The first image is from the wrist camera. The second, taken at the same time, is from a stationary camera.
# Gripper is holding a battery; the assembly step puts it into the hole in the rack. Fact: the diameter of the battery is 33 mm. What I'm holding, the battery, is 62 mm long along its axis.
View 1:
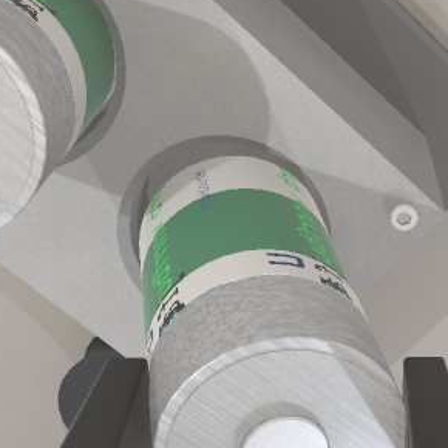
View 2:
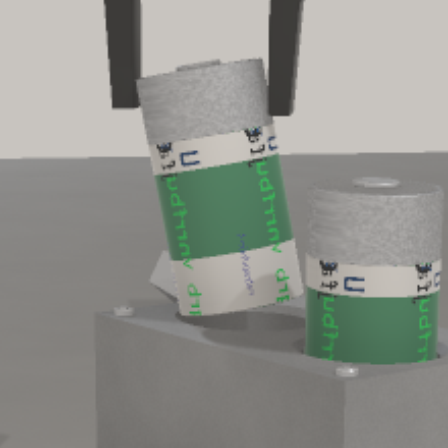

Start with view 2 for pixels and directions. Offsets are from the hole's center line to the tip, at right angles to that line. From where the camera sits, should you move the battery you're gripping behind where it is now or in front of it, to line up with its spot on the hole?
Behind

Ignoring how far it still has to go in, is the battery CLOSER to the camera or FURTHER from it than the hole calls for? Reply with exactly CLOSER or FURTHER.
CLOSER

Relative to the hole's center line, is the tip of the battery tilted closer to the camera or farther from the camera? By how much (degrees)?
closer, 4°

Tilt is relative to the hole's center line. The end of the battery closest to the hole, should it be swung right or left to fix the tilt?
It should be swung left.

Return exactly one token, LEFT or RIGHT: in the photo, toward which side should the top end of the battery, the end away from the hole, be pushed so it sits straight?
RIGHT
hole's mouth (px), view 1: (224,238)
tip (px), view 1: (232,241)
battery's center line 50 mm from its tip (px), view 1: (271,399)
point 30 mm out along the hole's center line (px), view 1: (204,314)
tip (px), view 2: (242,304)
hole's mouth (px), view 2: (249,316)
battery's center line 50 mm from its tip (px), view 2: (206,111)
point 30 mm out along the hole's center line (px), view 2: (250,202)
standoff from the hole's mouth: 3.3 mm
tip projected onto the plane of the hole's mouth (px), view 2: (242,316)
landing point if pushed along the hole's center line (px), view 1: (233,233)

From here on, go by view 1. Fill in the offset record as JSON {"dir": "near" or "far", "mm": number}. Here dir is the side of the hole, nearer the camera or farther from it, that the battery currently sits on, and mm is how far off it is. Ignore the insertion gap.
{"dir": "near", "mm": 1.4}

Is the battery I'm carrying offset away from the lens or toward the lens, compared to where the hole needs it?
It's offset toward the lens.
